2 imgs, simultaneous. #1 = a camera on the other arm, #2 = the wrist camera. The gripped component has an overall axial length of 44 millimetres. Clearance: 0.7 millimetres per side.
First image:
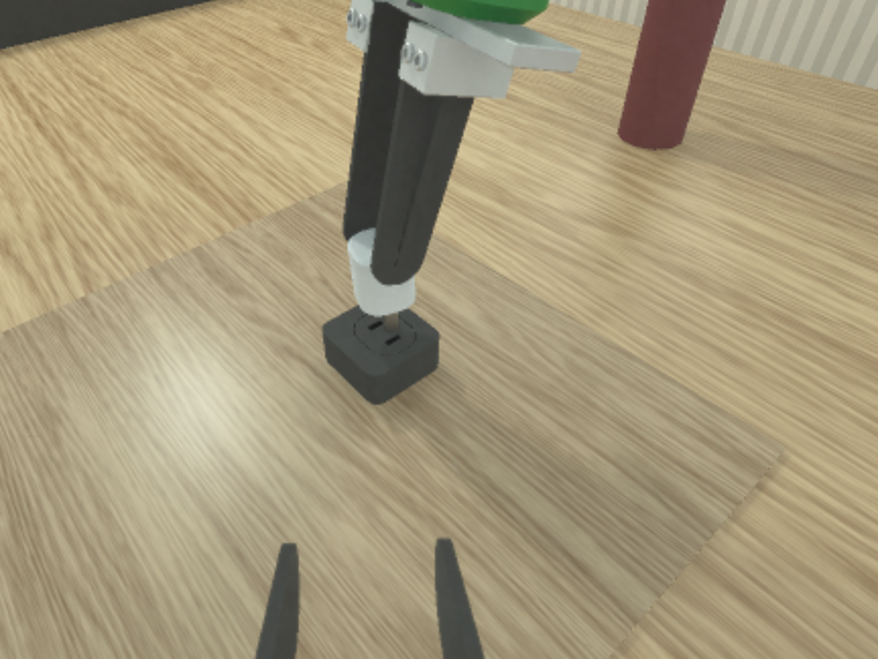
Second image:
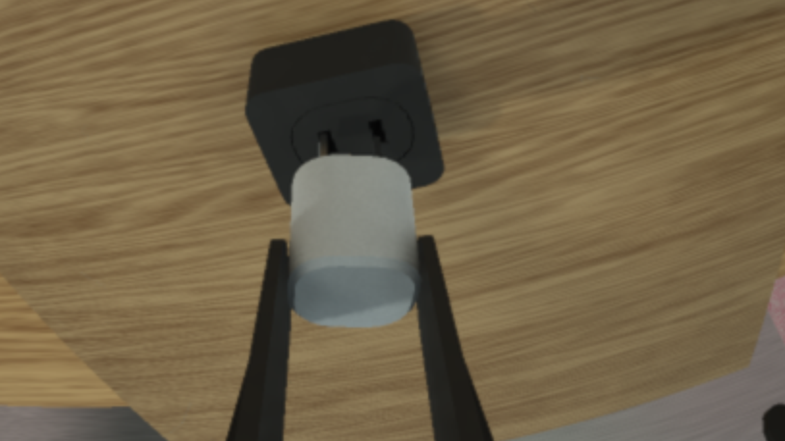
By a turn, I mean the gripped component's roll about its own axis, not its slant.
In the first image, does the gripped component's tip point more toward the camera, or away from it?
away

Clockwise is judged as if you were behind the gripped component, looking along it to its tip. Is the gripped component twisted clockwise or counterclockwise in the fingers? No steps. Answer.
clockwise

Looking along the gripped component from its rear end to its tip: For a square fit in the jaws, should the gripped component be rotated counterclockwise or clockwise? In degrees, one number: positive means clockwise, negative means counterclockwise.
-6

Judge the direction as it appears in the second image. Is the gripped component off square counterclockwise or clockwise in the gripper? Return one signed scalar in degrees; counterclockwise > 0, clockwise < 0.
-6
